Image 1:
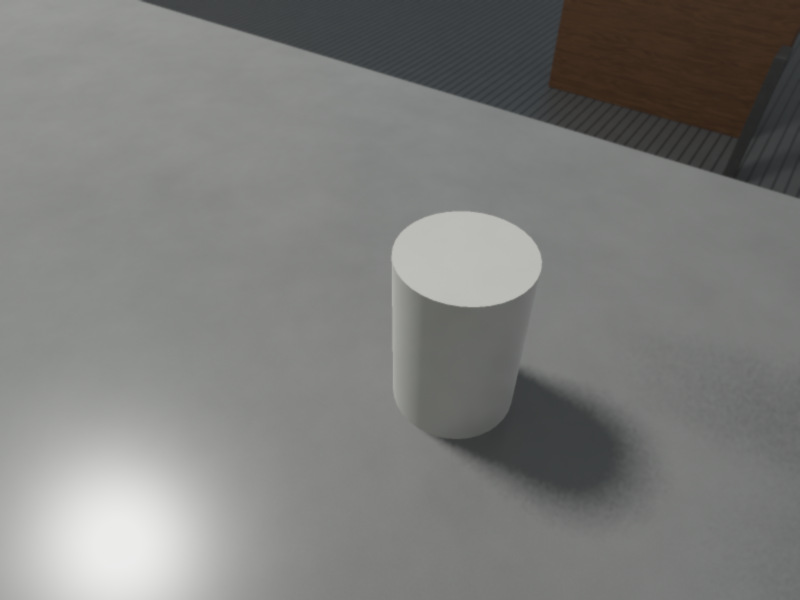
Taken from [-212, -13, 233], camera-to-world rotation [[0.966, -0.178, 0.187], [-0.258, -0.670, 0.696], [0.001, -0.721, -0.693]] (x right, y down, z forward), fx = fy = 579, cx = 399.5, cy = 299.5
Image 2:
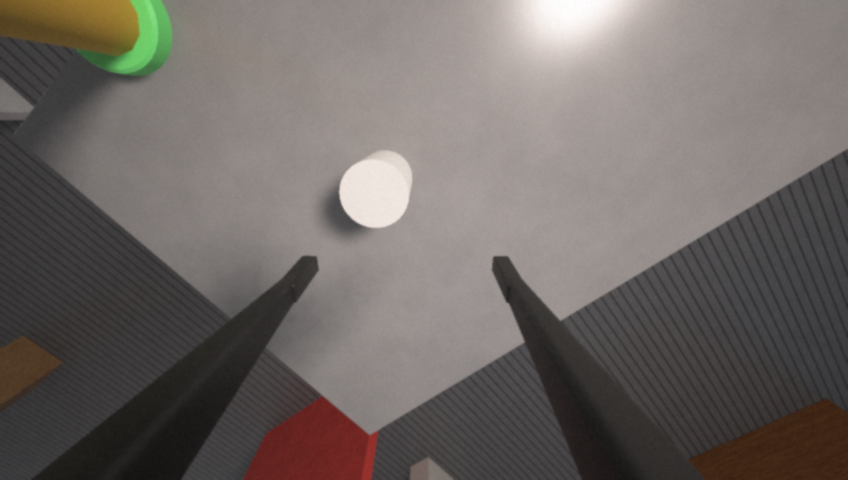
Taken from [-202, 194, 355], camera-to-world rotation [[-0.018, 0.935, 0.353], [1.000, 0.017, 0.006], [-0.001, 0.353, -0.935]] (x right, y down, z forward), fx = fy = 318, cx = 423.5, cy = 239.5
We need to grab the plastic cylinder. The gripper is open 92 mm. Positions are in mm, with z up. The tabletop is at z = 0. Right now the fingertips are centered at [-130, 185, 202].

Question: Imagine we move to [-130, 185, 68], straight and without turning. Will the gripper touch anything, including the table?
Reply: Yes.

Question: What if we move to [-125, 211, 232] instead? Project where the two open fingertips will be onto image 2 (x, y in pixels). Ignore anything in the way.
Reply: [356, 303] and [561, 303]

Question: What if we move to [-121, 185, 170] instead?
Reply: [335, 256] and [480, 256]

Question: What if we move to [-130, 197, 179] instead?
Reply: [348, 247] and [502, 247]

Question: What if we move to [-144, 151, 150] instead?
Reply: [288, 211] and [426, 211]

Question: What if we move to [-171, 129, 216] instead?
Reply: [171, 192] and [379, 192]

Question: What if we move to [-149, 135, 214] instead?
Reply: [201, 235] and [395, 235]

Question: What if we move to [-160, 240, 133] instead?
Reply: [422, 185] and [553, 185]
